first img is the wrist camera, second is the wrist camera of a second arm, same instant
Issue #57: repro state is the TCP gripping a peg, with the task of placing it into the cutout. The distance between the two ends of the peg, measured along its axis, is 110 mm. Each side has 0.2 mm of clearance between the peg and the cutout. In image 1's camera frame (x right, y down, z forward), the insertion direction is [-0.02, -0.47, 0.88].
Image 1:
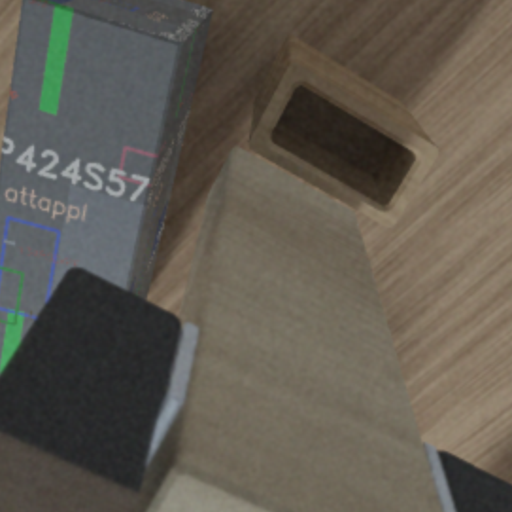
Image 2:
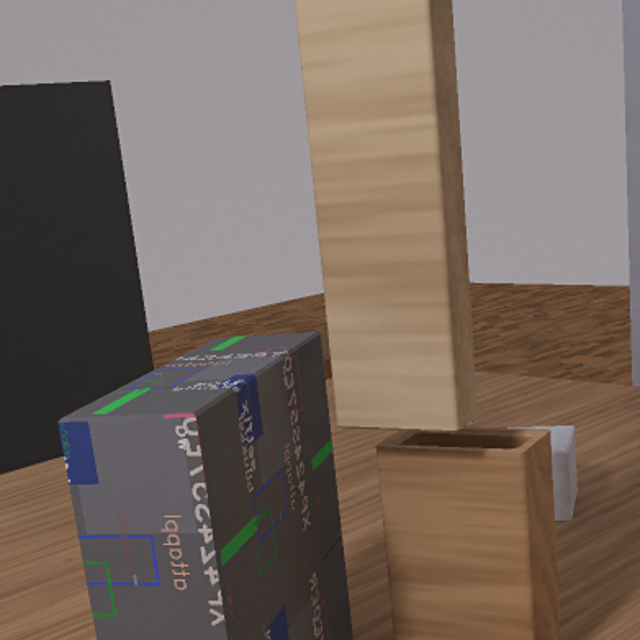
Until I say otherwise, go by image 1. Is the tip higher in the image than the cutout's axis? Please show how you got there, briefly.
Tip at (282,205), cutout at (344,148)
Gap along the axis ≈ 6.7 mm
Pushed straight in, it lands at (282,196)
Its miss has a component of 47.8 px down in the image
Scale that way ≈ 5.16 px/mm
Offset = 47.8 / 5.16 = 9.3 mm
=> No
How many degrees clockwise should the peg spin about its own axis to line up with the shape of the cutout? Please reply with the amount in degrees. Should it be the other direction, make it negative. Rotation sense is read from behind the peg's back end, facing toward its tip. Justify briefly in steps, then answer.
Across its tip, its midline runs from (222,172) to (339,237)
Matched to the cutout, that would run from (222,172) to (339,237)
So it's rolled about 0°
=> 0
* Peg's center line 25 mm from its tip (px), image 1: (283,247)
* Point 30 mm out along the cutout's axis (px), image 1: (356,187)
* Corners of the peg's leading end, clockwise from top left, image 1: (235,148), (353,214), (326,259), (210,197)
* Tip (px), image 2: (407,423)
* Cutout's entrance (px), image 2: (462,437)
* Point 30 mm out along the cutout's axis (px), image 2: (452,296)
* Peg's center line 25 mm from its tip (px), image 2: (397,299)
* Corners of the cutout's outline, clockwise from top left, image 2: (392,443), (416,428), (533,432), (513,447)
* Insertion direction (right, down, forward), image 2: [0.10, 0.95, 0.29]
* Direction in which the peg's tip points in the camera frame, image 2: [0.09, 0.95, 0.30]
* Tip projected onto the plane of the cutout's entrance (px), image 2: (409,455)
